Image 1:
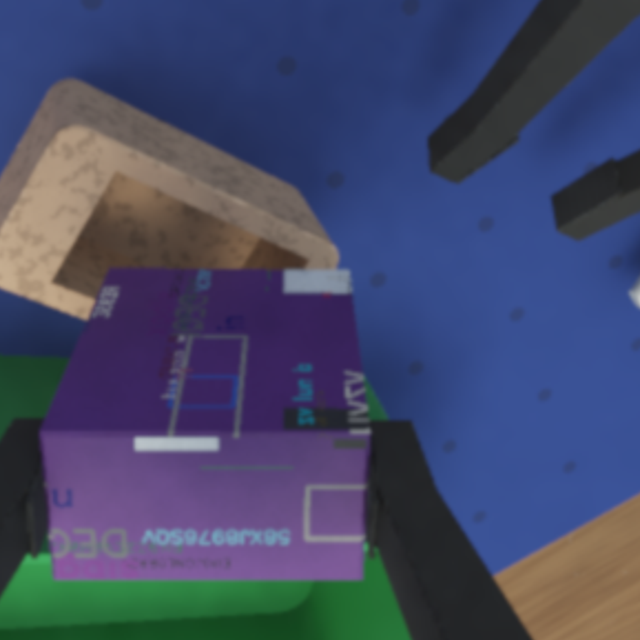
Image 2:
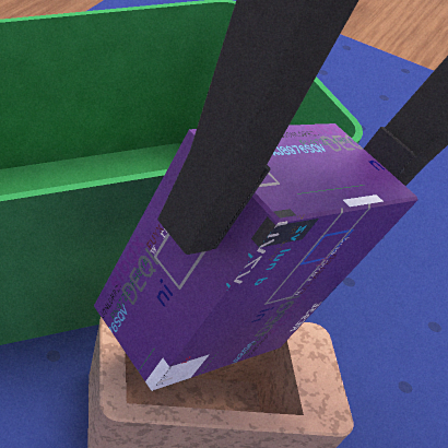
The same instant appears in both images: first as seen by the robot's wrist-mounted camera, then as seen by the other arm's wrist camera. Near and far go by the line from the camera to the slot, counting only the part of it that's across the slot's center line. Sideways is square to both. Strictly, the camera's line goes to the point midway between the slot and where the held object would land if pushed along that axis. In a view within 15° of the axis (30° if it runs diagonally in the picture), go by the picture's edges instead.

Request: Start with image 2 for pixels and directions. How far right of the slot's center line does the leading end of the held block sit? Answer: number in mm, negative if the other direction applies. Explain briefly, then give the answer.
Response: Leading end at (189, 329), slot at (210, 366)
Gap along the axis ≈ 16.6 mm
Pushed straight in, it lands at (177, 359)
Its miss has a component of 32.7 px left
Scale that way ≈ 3.12 px/mm
Offset = 32.7 / 3.12 = 10.5 mm
=> -10.5

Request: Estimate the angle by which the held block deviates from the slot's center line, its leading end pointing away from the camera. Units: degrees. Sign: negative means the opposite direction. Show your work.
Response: Leading end at (189, 329)
50 mm back along its center line: (281, 203)
If it were straight, that would be at (237, 207)
The difference has a component of 24.2 px away from the camera
At about 2.63 px/mm, that's 24.2 / 2.63 = 9.2 mm
Its tail end leans asin(9.2 / 50) = 11° that way, so its leading end points toward the camera
=> -11

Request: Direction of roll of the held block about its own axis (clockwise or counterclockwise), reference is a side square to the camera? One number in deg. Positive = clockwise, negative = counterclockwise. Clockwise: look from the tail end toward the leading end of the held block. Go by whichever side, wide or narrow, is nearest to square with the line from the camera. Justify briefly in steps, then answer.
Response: Across its leading end, its midline runs from (162, 293) to (218, 367)
Square to the camera, that would run from (149, 301) to (230, 357)
So it's rolled about 27° clockwise
=> 27

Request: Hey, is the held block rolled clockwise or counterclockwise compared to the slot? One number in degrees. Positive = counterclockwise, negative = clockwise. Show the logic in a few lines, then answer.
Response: Across its leading end, its midline runs from (162, 293) to (218, 367)
Matched to the slot, that would run from (183, 294) to (195, 367)
So it's rolled about 31° counterclockwise
=> 31

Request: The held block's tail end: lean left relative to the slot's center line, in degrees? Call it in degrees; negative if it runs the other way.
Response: -11

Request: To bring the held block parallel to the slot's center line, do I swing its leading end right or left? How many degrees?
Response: right, 11 deg
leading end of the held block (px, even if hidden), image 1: (230, 327)
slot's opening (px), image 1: (185, 270)
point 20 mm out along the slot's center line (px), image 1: (198, 313)
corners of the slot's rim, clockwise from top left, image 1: (115, 170), (310, 259), (246, 358), (50, 282)
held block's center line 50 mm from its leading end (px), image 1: (212, 465)
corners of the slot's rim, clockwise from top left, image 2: (124, 321), (285, 333), (303, 415), (126, 403)
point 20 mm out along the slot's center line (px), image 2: (227, 330)
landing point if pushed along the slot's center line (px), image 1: (217, 292)

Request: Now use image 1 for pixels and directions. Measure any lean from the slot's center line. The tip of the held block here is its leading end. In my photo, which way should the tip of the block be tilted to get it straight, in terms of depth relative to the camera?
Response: Toward the camera

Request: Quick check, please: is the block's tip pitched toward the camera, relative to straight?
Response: No
